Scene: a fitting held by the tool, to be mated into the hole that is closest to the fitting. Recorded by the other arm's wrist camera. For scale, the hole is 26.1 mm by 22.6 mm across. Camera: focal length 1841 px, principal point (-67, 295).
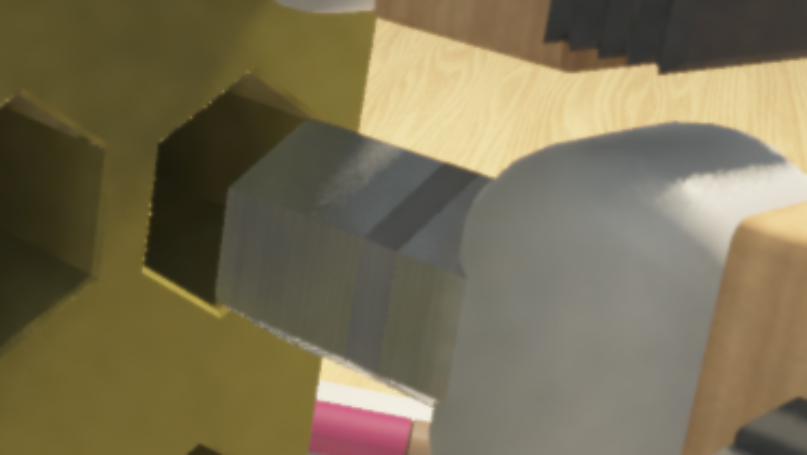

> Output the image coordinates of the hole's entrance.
(237, 195)

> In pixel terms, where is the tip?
(289, 227)

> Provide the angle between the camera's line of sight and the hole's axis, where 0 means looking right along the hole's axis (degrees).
47.0°

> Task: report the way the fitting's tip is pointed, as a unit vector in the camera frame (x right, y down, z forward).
[-0.60, -0.32, 0.73]

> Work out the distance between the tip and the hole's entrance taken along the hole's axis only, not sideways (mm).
12 mm

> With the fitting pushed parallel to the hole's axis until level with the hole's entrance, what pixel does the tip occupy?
(208, 193)

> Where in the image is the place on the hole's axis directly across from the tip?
(318, 229)

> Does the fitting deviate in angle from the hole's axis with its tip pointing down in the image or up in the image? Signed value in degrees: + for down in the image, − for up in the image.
+1.3

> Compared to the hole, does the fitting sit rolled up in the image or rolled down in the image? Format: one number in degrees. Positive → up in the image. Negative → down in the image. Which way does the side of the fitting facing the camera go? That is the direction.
-0.8

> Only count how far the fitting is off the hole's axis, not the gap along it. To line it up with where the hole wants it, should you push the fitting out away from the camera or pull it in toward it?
Push out

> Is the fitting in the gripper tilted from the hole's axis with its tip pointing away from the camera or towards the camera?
towards

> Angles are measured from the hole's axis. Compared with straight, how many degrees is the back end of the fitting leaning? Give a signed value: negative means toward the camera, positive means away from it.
+2.9°
